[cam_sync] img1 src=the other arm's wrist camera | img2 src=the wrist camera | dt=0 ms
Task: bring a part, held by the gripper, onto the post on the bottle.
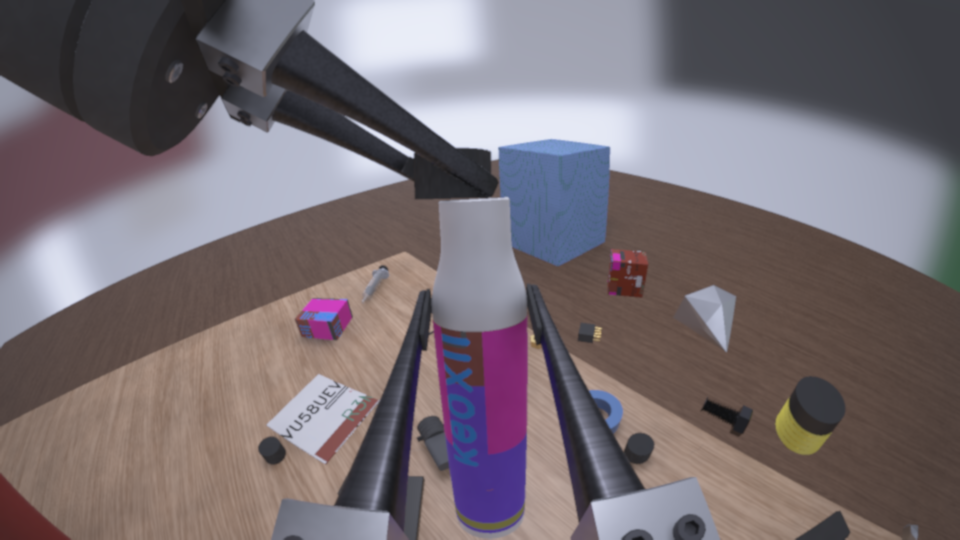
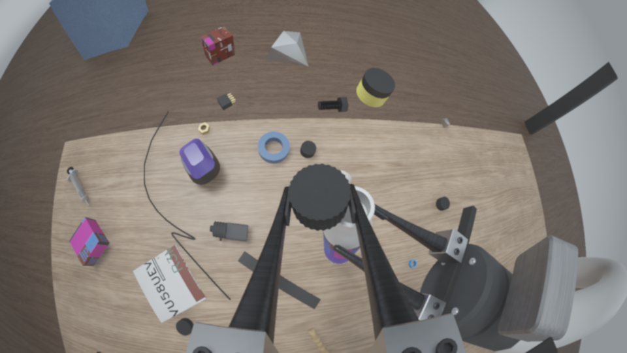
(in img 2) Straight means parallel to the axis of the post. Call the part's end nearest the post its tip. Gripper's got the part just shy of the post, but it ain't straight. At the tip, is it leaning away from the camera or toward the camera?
Toward
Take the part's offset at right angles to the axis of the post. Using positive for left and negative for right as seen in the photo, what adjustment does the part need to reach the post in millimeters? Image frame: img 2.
-14.2 mm
